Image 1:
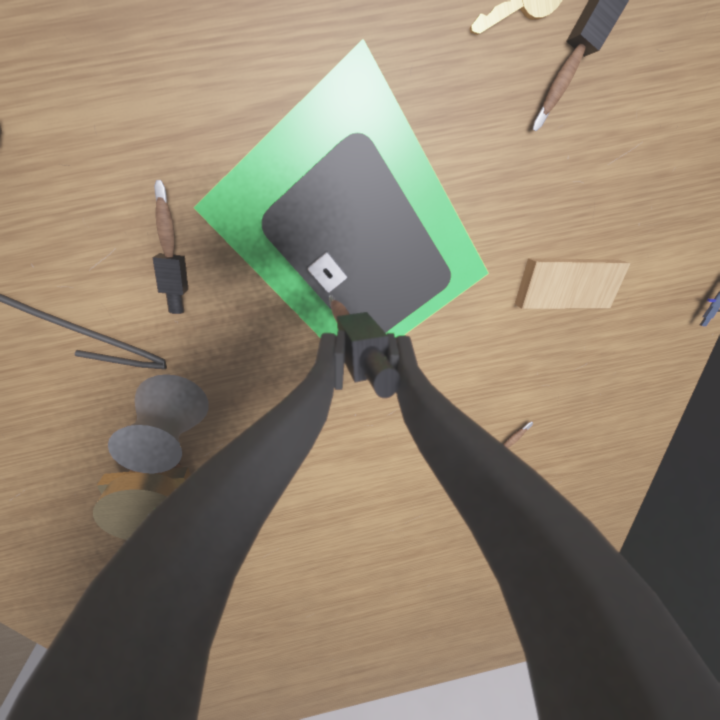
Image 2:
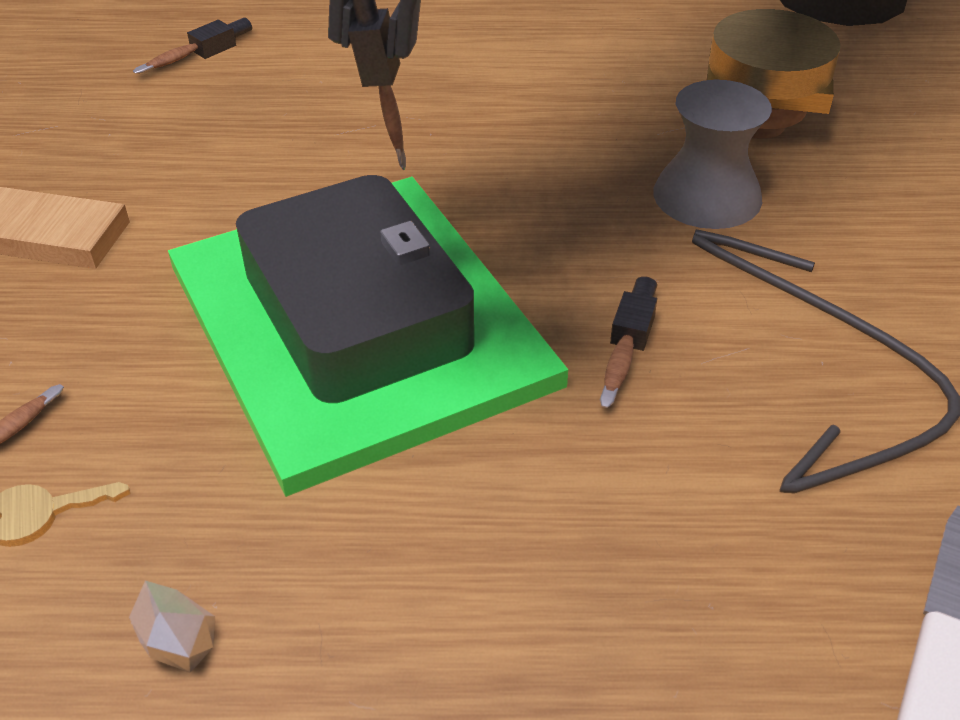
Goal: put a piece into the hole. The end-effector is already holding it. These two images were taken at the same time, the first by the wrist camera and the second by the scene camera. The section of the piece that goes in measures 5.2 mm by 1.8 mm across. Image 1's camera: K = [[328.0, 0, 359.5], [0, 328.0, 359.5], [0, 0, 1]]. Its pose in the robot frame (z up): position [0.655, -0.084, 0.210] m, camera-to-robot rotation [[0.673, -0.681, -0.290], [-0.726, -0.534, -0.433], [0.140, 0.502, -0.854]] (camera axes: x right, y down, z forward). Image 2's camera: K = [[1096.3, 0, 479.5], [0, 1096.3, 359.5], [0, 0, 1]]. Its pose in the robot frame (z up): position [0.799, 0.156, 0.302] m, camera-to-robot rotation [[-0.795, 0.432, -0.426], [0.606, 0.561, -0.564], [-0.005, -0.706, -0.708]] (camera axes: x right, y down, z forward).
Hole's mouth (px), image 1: (327,273)
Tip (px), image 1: (329,298)
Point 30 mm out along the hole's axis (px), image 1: (331,292)
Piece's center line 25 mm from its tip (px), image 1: (343,318)
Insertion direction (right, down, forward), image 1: [-0.14, -0.50, 0.85]
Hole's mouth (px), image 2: (404,236)
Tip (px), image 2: (404,168)
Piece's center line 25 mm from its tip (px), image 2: (389,109)
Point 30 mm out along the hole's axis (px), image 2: (400,171)
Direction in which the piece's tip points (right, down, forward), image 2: [0.15, 0.70, 0.70]
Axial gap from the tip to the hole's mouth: 29 mm
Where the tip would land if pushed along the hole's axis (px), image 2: (408,232)
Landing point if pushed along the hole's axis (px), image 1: (326,279)
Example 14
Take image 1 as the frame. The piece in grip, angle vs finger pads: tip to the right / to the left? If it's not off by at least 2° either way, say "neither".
Left
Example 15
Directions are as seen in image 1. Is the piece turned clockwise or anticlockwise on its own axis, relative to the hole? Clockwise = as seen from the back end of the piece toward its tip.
Clockwise
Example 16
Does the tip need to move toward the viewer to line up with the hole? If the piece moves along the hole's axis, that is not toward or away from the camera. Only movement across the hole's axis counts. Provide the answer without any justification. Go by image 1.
Yes
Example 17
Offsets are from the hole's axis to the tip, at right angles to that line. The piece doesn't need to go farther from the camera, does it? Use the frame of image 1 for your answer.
No, it doesn't.
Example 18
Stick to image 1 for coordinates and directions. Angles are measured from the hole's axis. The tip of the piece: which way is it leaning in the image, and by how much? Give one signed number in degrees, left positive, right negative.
8°
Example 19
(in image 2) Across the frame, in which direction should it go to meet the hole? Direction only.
left
